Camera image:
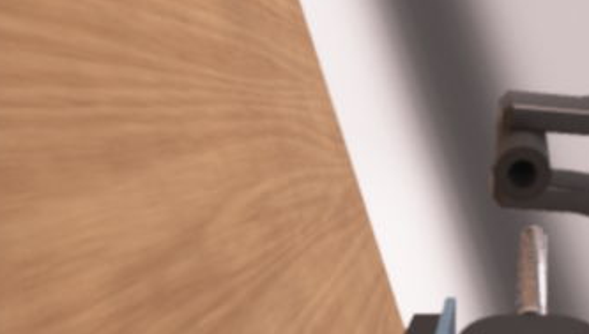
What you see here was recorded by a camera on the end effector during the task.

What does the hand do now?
Tilt the grasped piece's tail end 3° to the far side, pivoting on its tip. Move the grasped piece 2 mm left and 9 mm to the near side. Then push it straight in.
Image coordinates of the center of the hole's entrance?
(522,174)
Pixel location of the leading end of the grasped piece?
(533,237)
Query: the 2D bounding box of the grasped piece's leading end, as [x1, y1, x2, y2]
[520, 225, 546, 250]
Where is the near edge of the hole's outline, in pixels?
(521,159)
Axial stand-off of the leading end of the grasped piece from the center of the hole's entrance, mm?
10 mm
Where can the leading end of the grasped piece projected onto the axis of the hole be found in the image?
(523,194)
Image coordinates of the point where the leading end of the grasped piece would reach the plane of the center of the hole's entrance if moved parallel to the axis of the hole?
(532,215)
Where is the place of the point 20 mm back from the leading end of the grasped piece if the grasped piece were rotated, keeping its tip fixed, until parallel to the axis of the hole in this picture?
(536,290)
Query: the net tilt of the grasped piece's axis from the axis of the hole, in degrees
4°
